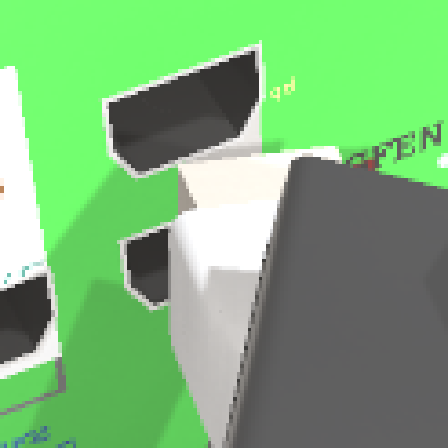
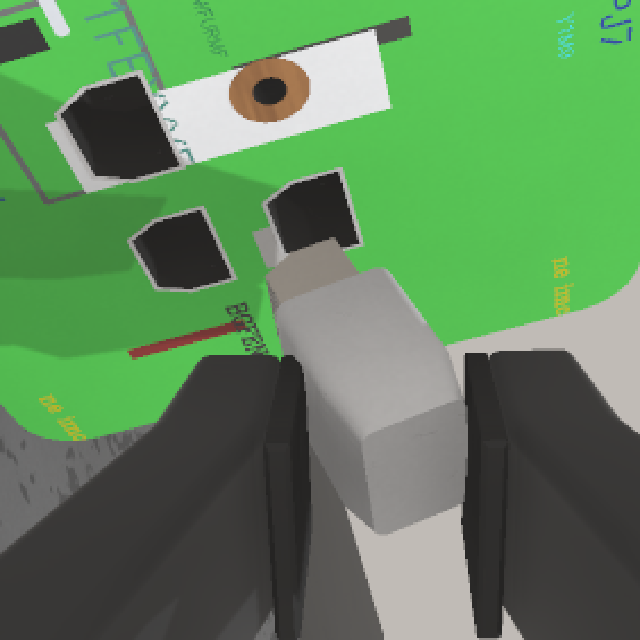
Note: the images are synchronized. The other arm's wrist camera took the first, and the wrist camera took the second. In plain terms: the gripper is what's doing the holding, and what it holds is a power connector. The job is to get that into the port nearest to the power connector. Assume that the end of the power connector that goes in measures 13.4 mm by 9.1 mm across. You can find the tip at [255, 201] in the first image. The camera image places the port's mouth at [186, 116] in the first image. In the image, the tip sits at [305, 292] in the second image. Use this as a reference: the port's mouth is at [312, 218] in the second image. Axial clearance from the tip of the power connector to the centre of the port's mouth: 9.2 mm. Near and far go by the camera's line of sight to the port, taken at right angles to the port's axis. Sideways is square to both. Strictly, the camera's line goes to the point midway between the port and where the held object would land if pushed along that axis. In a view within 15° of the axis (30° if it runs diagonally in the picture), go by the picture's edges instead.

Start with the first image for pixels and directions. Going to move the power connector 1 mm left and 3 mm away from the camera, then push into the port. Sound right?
No. That move goes the wrong way. Tilt the power connector's rear end 4.3° right and 17.5° away from the camera, pivoting on its tip. Turn it 8.0° counterclockwise, as seen from its rear end. Shift the power connector 1 mm left and 3 mm toward the camera. Then guide it straight in.

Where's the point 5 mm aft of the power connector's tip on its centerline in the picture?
[270, 230]

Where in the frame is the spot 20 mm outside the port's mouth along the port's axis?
[289, 269]

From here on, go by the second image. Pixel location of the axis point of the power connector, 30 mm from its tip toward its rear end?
[410, 457]

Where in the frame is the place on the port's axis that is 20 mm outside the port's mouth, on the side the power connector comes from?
[341, 348]

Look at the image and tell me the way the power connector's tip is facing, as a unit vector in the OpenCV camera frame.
[-0.38, -0.65, 0.65]

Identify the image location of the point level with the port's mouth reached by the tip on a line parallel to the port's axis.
[293, 235]

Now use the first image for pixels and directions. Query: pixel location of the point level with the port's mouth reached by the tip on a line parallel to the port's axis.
[209, 132]

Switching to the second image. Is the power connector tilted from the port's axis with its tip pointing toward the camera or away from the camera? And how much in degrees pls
away, 11.6°

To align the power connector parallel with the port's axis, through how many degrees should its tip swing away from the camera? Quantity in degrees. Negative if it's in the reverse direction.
-11.6

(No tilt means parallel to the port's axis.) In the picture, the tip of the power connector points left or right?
left

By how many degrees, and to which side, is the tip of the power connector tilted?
13.9° to the left
